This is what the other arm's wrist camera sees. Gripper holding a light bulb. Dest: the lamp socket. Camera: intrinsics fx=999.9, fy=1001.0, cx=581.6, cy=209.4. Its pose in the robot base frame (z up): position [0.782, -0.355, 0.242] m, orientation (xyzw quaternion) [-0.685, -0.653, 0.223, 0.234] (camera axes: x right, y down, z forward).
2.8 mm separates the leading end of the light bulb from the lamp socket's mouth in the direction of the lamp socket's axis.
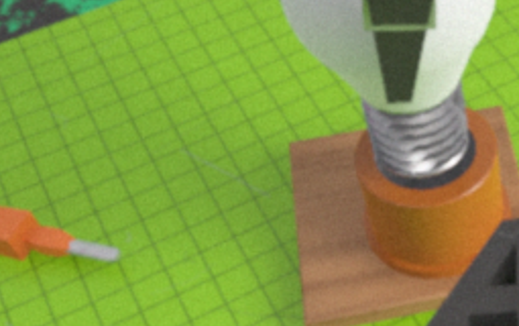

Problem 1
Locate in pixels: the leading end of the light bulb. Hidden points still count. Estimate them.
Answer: [421, 143]
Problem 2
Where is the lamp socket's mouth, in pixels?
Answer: [425, 150]
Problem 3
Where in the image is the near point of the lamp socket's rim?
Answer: [433, 188]
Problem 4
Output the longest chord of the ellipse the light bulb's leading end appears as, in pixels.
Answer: 88 px
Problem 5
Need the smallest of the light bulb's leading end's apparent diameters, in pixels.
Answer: 65 px
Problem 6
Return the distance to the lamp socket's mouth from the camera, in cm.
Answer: 27.4 cm
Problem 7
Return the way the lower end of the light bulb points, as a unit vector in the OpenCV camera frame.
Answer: [0.00, 0.61, 0.79]
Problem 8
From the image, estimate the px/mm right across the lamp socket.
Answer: 3.7
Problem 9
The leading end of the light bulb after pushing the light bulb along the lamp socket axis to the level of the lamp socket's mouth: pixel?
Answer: [422, 150]
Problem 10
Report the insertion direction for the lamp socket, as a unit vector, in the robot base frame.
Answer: [0.00, 0.00, -1.00]
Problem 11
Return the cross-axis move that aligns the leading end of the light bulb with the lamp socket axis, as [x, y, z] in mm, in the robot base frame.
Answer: [0.0, 0.8, 0.0]
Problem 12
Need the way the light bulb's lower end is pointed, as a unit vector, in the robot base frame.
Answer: [0.00, 0.01, -1.00]
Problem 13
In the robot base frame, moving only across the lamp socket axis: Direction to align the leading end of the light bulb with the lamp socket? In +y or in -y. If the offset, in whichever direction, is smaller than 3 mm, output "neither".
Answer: neither
